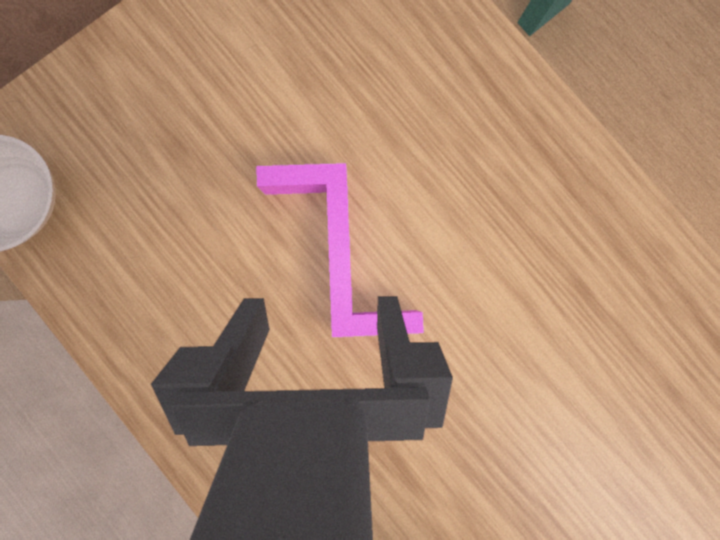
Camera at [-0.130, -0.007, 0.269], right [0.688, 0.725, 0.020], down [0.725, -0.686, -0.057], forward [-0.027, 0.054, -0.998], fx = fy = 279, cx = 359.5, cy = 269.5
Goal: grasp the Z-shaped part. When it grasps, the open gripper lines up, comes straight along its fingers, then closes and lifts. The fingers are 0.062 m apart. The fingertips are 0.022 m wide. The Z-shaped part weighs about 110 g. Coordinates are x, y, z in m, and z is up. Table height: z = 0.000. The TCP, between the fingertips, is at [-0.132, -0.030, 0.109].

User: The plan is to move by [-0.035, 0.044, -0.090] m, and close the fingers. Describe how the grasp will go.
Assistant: It's held firmly, and lifts cleanly.
